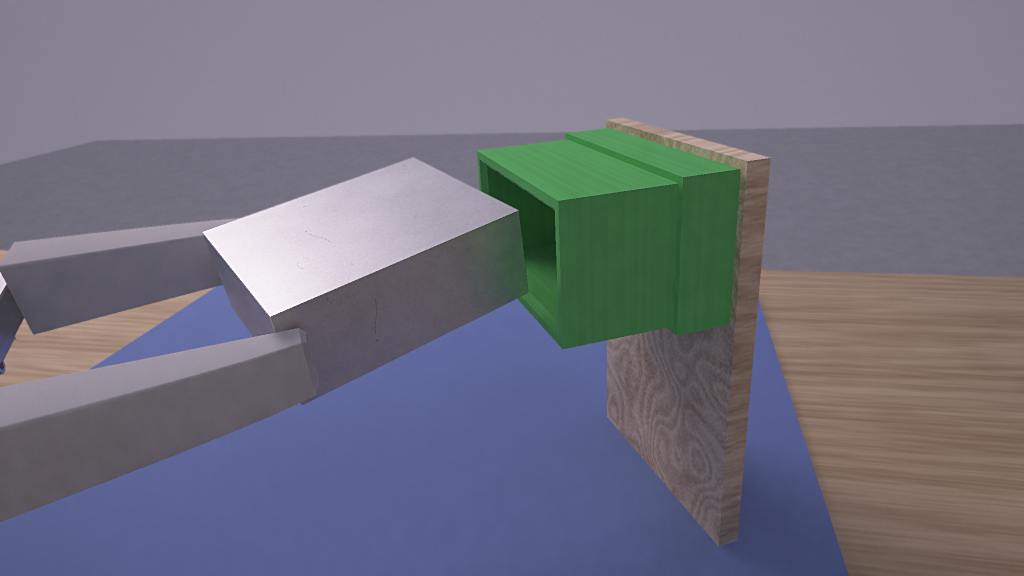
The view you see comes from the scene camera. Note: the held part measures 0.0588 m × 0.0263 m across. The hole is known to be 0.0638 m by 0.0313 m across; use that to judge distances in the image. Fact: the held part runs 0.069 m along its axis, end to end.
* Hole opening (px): [514, 238]
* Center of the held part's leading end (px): [467, 220]
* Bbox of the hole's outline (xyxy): [481, 166, 555, 327]
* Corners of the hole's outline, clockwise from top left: [481, 166], [551, 214], [555, 327], [487, 255]
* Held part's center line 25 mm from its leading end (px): [395, 250]
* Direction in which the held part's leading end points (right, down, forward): [0.81, -0.39, 0.44]
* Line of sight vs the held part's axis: 65°
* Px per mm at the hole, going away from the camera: 1.0
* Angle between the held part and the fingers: 17°
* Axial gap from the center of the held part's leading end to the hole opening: 11.2 mm
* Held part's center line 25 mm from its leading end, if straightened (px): [386, 232]
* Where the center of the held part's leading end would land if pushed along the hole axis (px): [502, 215]
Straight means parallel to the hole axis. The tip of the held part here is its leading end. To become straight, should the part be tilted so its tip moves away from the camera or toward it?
It should be tilted so its tip moves toward the camera.
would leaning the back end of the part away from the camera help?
yes
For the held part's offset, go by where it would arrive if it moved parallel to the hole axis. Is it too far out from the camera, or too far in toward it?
Too far out from the camera, 9.6 mm.
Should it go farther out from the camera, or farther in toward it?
Farther in toward the camera, 9.6 mm.
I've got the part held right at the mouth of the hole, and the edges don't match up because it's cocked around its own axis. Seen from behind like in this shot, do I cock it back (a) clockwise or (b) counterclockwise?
b
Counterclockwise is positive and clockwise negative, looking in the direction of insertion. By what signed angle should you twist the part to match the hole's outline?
+7°
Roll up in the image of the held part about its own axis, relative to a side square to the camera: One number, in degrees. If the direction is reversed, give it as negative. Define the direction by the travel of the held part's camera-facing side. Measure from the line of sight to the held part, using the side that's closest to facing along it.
-29
